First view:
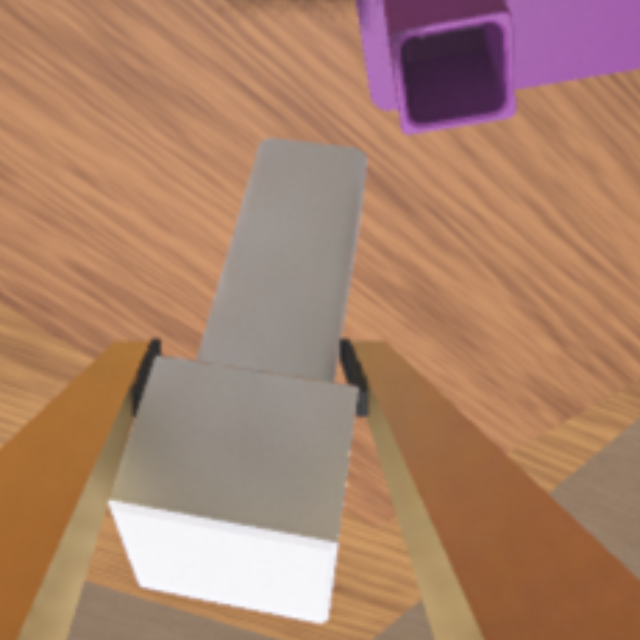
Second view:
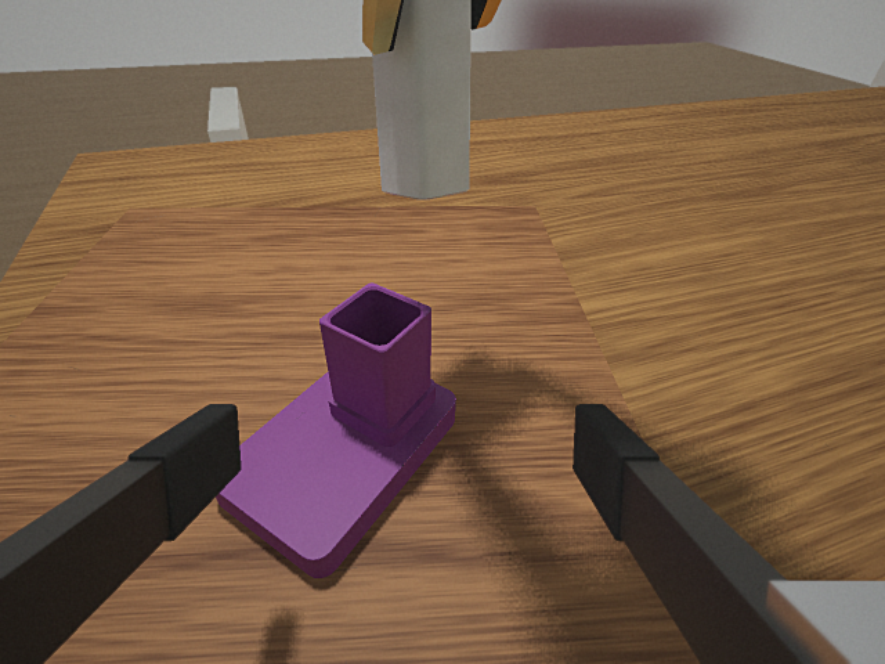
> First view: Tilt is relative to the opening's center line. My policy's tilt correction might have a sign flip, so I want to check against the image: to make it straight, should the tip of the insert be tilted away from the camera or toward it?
The tip should be tilted away from the camera.

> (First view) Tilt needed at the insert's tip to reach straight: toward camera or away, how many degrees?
Away, 9.4°

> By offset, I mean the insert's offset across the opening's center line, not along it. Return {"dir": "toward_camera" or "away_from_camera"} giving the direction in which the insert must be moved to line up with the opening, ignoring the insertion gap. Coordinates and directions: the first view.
{"dir": "toward_camera"}

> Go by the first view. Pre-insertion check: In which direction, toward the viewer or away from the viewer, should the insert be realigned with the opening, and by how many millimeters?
Toward the viewer, 5.0 mm

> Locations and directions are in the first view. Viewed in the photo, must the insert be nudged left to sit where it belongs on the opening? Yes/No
No

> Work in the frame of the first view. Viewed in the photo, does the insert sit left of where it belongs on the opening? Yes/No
Yes

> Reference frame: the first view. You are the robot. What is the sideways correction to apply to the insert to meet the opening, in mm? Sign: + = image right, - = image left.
+37.3 mm

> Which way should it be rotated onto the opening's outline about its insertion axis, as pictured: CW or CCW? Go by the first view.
CCW

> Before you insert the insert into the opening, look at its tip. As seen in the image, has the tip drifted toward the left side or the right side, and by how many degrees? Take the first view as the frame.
The right side, 10.0 degrees
